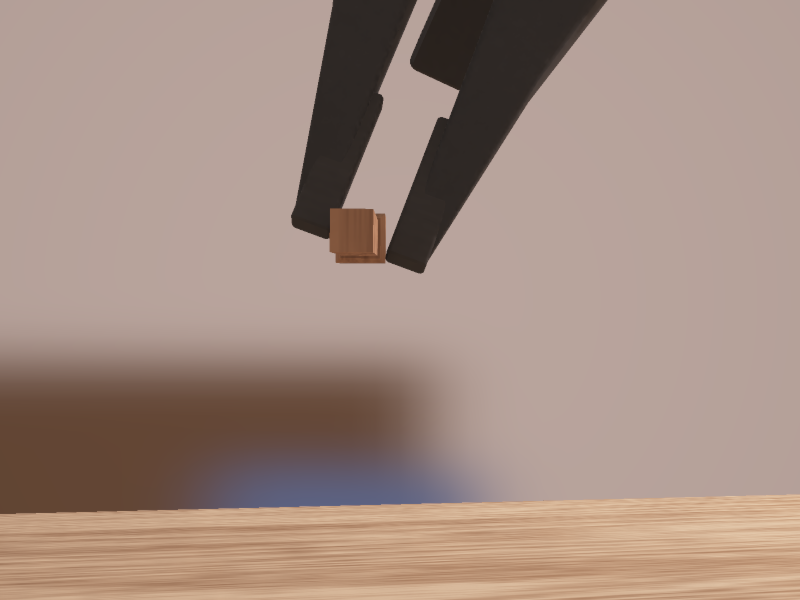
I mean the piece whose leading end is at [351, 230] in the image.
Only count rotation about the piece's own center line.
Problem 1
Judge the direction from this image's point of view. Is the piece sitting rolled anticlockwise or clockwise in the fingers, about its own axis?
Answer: anticlockwise
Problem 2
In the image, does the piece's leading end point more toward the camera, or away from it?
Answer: toward
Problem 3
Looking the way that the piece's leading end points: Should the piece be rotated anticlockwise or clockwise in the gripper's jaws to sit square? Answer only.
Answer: anticlockwise
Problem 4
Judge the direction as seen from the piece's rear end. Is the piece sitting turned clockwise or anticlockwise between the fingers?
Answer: clockwise
